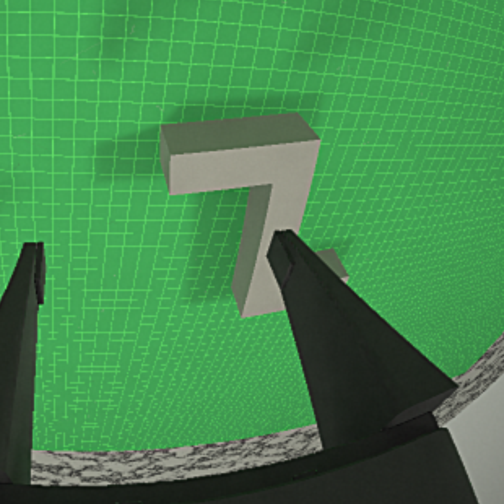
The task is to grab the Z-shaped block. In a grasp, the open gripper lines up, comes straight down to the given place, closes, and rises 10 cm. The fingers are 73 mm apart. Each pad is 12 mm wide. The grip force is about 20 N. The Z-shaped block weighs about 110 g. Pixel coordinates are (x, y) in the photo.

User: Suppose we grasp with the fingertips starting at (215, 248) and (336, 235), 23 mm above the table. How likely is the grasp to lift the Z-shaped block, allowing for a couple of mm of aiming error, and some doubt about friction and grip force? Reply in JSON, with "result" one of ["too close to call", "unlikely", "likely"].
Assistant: {"result": "too close to call"}
